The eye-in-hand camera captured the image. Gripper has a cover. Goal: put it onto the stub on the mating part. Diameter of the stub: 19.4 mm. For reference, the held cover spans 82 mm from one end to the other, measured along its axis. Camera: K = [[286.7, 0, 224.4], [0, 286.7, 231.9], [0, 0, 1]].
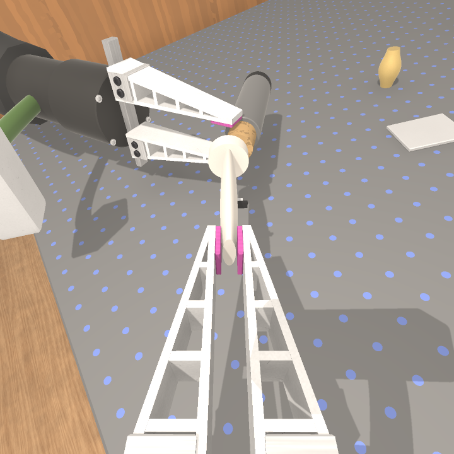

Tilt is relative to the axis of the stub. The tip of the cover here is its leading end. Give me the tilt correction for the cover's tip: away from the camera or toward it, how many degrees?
Toward the camera, 3°
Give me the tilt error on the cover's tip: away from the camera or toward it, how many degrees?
Away from the camera, 3°
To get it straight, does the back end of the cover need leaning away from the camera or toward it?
Away from the camera
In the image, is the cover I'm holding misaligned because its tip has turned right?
No
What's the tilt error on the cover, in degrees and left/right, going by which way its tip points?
11° left
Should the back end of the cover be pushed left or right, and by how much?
Left, 11°
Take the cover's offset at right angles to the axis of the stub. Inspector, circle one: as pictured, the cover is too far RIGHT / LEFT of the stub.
Left
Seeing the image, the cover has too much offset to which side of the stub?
The left
